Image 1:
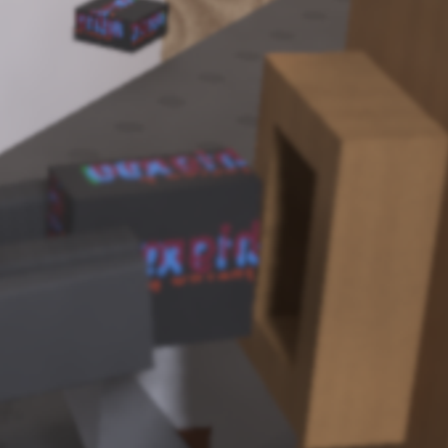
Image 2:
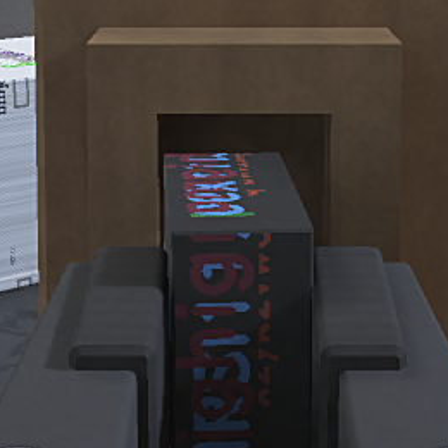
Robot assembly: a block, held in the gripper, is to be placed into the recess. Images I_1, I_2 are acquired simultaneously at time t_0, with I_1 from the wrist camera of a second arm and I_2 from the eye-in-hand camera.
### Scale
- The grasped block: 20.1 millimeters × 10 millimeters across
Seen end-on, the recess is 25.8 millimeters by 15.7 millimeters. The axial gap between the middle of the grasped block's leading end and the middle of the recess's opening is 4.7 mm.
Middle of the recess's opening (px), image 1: [284, 249]
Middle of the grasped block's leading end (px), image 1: [242, 242]
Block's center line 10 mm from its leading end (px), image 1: [162, 251]
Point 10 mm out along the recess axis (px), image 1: [203, 253]
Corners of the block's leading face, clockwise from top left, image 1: [232, 147], [263, 179], [252, 336], [222, 300]
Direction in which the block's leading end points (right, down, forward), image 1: [0.95, -0.14, 0.28]
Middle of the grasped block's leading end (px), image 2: [221, 265]
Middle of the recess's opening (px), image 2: [244, 253]
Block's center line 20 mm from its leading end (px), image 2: [239, 352]
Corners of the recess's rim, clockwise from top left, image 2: [157, 113], [331, 113], [329, 390], [158, 390]
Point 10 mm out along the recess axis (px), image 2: [244, 287]
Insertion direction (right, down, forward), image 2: [0.00, -0.11, 0.99]
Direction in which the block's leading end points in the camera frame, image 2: [-0.08, -0.14, 0.99]
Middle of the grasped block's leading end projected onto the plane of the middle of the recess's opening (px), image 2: [222, 250]
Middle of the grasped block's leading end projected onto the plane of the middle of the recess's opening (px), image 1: [279, 240]
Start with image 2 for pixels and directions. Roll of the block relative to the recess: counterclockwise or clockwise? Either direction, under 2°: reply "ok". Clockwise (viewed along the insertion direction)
ok
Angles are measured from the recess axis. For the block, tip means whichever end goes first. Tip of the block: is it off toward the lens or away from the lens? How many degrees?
Toward the lens, 2°
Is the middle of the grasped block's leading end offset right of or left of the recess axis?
Left
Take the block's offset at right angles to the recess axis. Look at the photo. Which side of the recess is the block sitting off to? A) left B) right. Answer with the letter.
A
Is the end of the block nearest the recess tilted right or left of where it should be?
left
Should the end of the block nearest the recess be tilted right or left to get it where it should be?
right
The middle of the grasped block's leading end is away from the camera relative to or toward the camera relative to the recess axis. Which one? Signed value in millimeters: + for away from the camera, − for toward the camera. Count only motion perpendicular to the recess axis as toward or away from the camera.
-0.3
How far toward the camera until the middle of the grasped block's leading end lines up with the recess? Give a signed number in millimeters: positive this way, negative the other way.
-0.3
